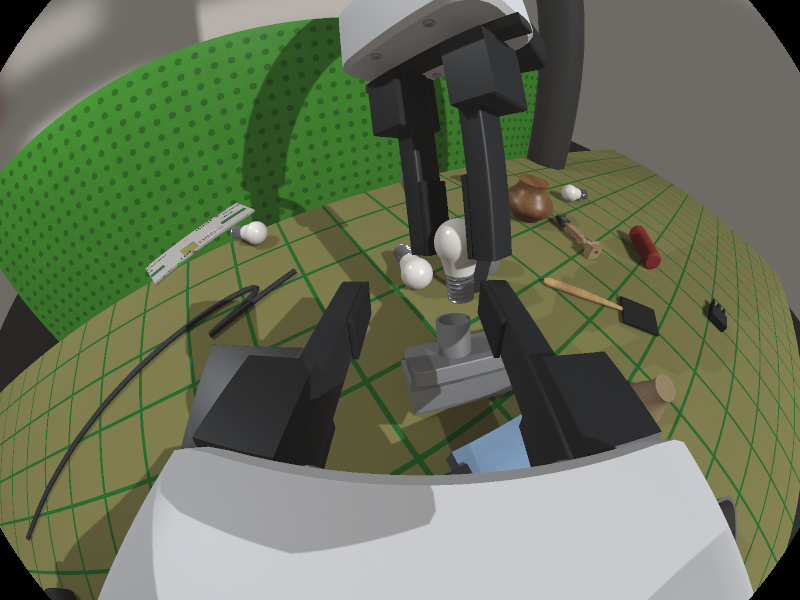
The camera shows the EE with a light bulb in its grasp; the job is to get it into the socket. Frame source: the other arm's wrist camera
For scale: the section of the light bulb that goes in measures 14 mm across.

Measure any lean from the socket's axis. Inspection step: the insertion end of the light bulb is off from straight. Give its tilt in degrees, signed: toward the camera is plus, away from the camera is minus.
-7.5°
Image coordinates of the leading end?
(460, 298)
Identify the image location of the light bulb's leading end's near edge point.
(461, 304)
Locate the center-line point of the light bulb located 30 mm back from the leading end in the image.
(458, 239)
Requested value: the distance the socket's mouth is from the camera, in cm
14.9 cm
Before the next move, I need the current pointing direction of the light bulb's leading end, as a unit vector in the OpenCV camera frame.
[0.12, 0.89, 0.43]
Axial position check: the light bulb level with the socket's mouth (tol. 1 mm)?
no
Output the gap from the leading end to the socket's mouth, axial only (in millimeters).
11.5 mm
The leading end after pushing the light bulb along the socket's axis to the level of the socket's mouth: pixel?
(461, 319)
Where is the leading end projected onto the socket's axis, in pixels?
(451, 298)
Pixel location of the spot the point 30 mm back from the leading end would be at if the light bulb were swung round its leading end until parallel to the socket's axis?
(456, 238)
